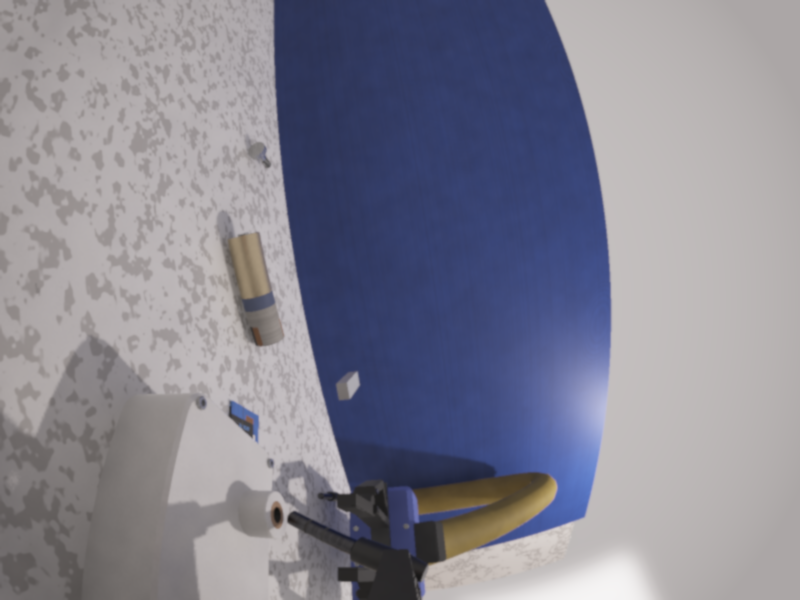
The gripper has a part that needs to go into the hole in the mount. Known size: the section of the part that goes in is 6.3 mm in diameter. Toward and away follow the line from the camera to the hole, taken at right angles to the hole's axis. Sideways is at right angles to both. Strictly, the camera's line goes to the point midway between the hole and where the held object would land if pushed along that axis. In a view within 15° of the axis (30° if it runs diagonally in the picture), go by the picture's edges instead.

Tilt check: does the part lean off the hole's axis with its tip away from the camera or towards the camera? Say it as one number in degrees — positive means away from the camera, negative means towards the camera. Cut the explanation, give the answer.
+12.5

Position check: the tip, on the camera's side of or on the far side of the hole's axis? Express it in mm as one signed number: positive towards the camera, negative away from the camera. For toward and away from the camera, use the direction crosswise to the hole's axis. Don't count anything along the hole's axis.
-6.1

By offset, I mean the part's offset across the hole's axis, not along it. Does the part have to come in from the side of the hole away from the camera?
Yes
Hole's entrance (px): [277, 515]
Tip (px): [290, 516]
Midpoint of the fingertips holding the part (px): [400, 557]
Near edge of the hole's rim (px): [273, 514]
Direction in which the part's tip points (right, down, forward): [-0.91, -0.08, 0.41]
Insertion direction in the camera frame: [-0.99, 0.15, 0.00]
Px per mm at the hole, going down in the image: 2.5
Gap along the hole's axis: 2.8 mm
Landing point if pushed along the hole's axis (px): [284, 516]
